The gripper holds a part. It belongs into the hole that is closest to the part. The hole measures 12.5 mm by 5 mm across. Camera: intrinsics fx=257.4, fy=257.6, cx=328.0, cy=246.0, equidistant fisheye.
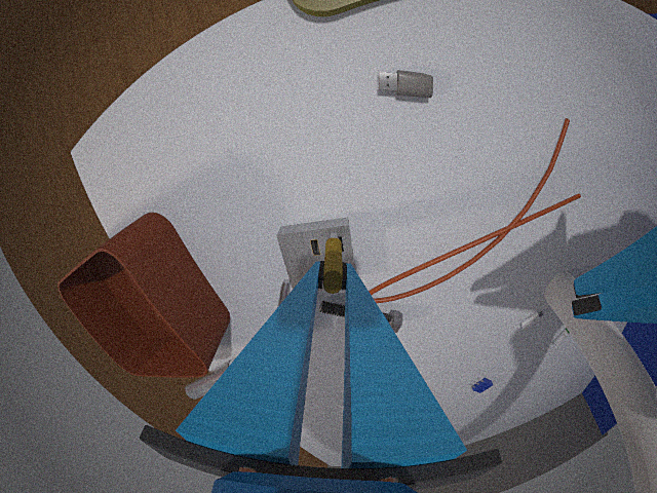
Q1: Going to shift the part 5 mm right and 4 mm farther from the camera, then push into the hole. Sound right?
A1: Not yet. Roll the part 12° counterclockwise, as seen from its back end. Then make that move, and slide it straight in.
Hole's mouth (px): (339, 244)
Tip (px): (333, 240)
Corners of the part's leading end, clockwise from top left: (330, 232), (336, 232), (335, 247), (329, 247)
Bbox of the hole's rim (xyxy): [334, 236, 343, 252]
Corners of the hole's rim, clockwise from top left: (334, 237), (341, 236), (343, 251), (337, 252)
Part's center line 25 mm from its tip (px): (333, 258)
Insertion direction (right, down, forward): [0.05, -0.48, 0.88]
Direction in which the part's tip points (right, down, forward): [0.02, -0.48, 0.88]
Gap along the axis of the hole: 0 mm
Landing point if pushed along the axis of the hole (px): (333, 239)
